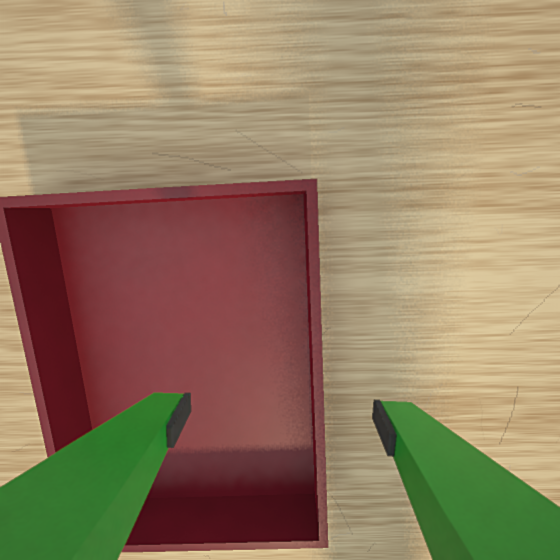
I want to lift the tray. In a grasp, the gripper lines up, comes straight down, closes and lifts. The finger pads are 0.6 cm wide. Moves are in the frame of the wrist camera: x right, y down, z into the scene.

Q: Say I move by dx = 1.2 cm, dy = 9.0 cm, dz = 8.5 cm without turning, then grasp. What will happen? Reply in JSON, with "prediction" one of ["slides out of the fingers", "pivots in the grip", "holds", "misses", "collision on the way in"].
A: {"prediction": "collision on the way in"}

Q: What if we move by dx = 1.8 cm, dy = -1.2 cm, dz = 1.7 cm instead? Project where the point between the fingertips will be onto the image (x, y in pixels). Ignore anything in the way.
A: (334, 348)

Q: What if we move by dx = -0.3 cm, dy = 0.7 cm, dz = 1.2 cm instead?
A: (272, 414)

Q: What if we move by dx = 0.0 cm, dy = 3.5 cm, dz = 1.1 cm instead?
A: (281, 506)

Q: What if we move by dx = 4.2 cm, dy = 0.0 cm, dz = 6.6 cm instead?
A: (369, 353)
